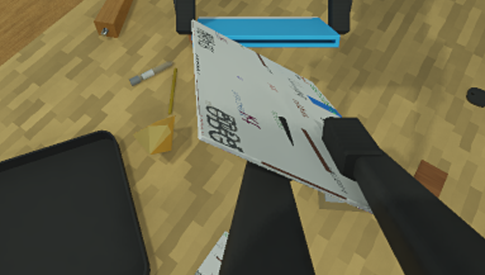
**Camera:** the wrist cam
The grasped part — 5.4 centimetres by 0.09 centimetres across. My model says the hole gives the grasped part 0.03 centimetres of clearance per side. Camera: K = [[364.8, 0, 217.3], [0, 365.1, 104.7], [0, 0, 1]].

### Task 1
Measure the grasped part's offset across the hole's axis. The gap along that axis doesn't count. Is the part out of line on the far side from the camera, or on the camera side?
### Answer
On the far side from the camera, 1.4 mm.
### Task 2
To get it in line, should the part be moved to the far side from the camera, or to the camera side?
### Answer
To the camera side, 1.4 mm.
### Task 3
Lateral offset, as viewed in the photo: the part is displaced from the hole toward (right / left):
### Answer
Left
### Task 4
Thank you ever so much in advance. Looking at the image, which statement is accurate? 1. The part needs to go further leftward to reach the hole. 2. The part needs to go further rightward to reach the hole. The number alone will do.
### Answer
2
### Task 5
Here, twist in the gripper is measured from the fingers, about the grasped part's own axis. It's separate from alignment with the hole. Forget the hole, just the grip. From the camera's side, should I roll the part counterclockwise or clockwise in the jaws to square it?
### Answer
counterclockwise
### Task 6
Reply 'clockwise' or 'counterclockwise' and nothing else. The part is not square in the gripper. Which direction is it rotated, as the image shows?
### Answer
clockwise
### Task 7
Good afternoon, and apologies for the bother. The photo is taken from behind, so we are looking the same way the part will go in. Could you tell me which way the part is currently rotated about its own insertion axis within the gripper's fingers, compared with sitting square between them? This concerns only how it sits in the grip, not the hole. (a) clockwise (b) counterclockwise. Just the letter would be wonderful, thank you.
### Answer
a
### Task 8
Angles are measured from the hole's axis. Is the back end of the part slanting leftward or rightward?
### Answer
It slants rightward.
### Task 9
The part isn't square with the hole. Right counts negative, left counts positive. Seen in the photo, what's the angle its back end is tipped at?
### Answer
-5°
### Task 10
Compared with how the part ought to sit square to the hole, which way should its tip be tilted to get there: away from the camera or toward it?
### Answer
Away from the camera
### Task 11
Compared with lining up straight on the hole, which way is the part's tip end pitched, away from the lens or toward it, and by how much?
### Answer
Toward the lens, 2°
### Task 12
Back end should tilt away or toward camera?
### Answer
toward
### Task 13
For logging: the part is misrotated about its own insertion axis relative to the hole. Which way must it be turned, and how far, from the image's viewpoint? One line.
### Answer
counterclockwise 29 degrees
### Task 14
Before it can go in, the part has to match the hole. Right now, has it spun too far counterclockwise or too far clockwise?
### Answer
clockwise
